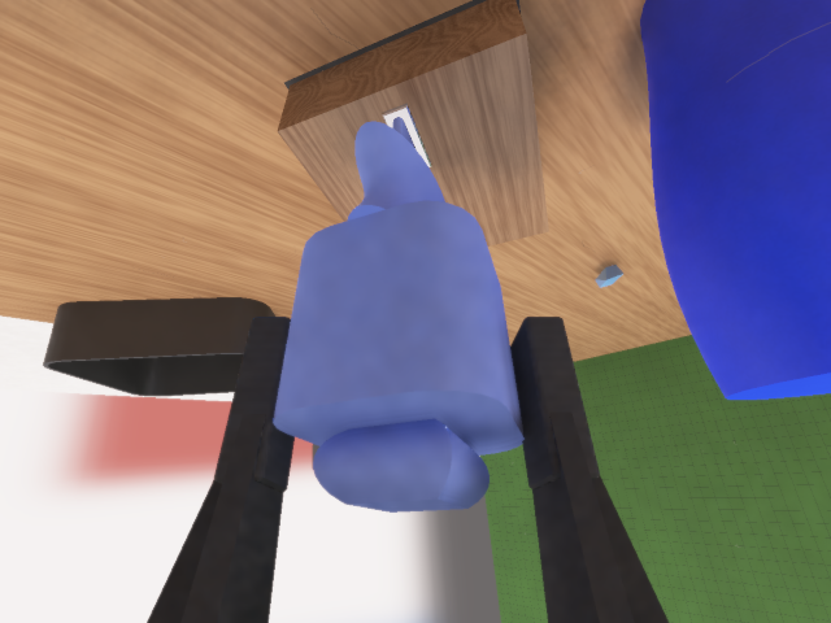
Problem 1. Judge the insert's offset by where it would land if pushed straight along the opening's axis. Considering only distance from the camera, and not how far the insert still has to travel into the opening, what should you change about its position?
Move it farther from the camera
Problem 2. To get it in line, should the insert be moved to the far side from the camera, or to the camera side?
To the far side from the camera, 9.3 mm.
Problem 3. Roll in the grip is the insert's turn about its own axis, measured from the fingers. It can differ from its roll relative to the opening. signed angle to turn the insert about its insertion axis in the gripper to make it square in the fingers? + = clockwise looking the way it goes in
+21.4°
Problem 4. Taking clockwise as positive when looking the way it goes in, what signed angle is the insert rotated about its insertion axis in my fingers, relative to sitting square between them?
-21.4°
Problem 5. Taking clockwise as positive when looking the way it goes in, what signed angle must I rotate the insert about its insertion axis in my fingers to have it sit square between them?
21.4°
